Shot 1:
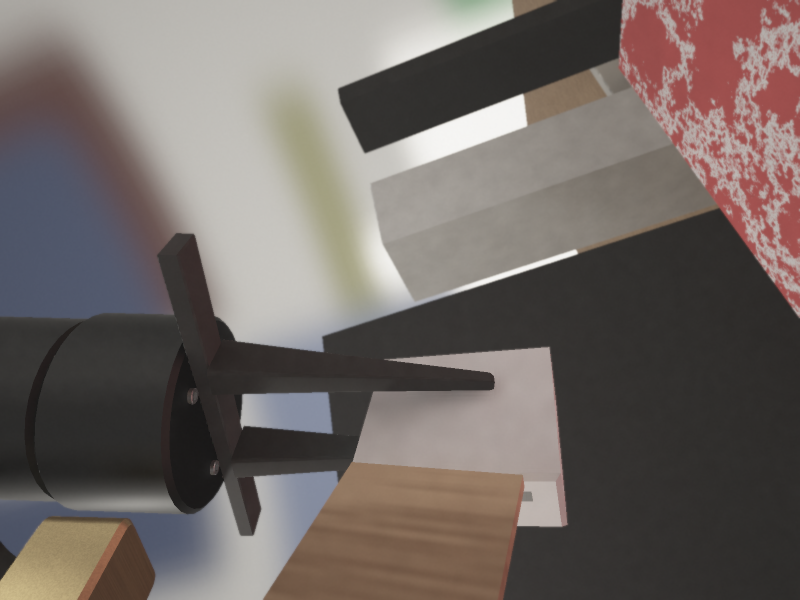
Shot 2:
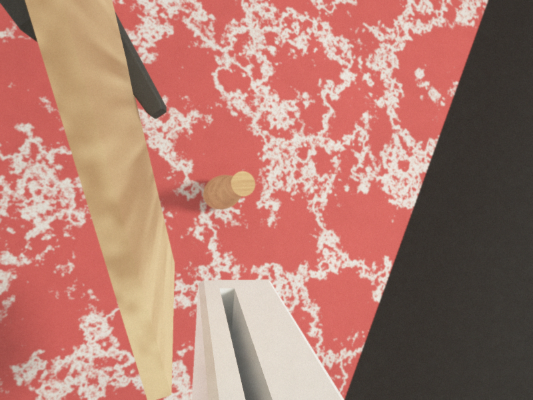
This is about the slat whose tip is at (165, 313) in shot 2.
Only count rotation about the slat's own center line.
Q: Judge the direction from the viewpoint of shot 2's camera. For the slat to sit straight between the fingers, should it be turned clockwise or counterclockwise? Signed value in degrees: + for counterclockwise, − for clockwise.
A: -14

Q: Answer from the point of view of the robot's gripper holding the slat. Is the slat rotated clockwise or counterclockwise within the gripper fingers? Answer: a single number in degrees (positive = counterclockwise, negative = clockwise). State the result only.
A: +14

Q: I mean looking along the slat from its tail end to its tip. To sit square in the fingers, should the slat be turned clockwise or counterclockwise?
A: Clockwise

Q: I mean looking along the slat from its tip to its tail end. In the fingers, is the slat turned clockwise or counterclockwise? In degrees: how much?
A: Clockwise, 14 degrees

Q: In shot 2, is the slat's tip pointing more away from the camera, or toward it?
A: Away
